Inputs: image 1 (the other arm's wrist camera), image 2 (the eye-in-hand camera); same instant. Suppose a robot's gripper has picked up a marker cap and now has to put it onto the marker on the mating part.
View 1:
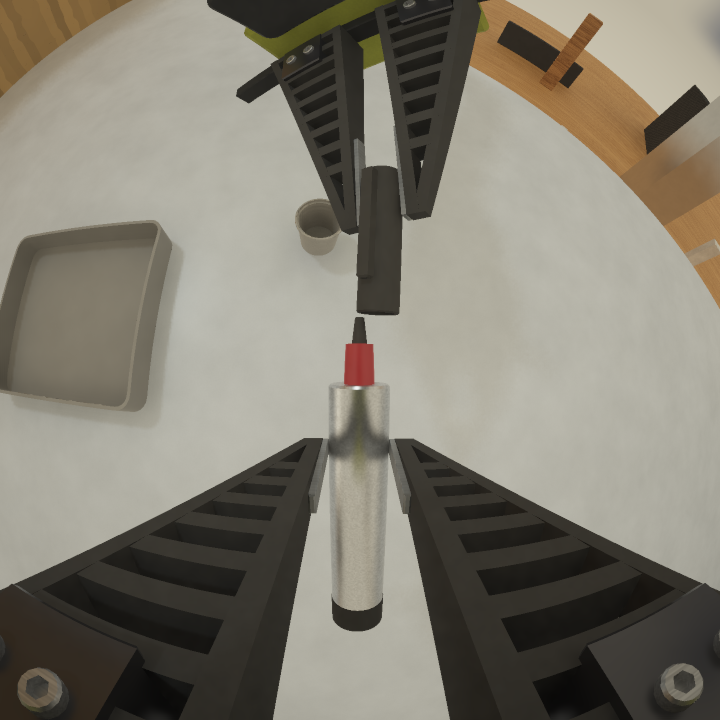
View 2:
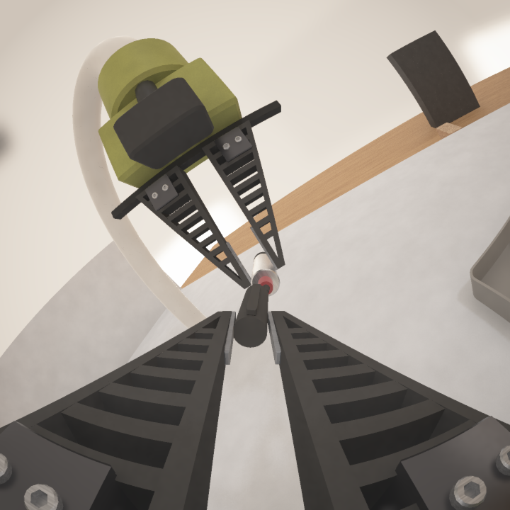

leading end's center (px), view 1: [377, 313]
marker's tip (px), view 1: [359, 317]
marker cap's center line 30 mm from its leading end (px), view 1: [382, 199]
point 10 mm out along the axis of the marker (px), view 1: [359, 277]
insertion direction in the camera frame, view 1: [-0.01, 1.00, 0.04]
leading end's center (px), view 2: [256, 295]
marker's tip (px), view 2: [266, 292]
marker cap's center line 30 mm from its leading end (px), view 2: [251, 322]
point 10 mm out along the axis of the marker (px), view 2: [267, 298]
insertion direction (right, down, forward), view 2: [0.03, -0.15, 0.99]
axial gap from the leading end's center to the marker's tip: 0.9 mm
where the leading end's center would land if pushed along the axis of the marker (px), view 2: [256, 294]
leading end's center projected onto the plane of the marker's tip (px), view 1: [377, 317]

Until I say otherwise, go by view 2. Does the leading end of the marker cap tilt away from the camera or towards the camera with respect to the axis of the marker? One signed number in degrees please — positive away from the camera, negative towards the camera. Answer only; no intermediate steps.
0

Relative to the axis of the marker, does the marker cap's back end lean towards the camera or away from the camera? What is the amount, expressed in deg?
0°

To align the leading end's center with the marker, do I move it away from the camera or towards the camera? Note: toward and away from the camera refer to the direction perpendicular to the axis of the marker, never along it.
towards

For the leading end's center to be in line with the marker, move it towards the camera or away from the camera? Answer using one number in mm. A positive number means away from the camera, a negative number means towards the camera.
-1.2
